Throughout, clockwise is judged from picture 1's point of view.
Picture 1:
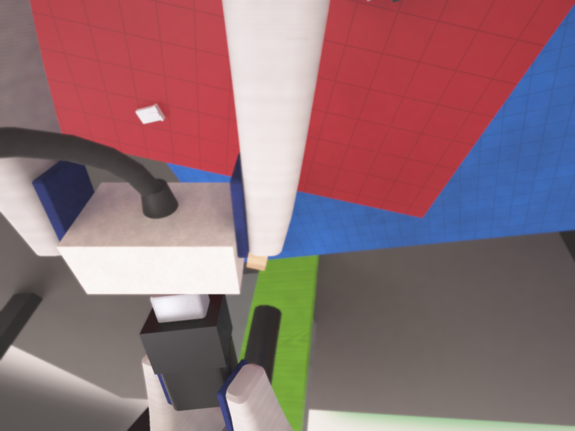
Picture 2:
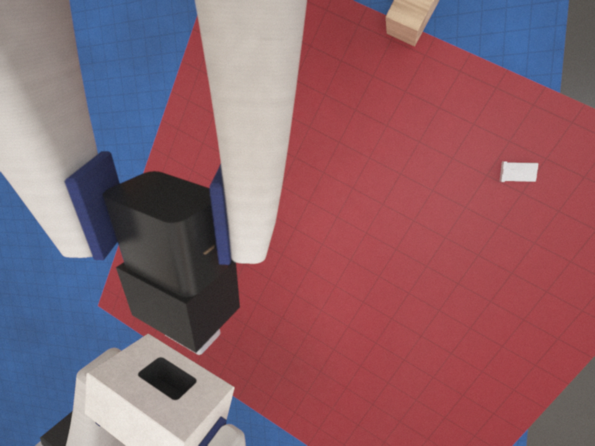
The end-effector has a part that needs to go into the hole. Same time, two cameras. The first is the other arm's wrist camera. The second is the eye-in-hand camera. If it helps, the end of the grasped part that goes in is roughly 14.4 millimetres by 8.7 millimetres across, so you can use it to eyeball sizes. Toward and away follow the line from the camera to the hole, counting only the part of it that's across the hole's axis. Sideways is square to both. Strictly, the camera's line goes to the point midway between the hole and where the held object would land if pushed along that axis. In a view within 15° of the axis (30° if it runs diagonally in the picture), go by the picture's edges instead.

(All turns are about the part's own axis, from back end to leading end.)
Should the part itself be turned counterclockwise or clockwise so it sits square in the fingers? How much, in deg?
29 degrees clockwise

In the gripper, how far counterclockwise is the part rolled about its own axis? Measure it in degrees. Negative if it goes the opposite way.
29

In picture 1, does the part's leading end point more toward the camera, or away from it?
toward
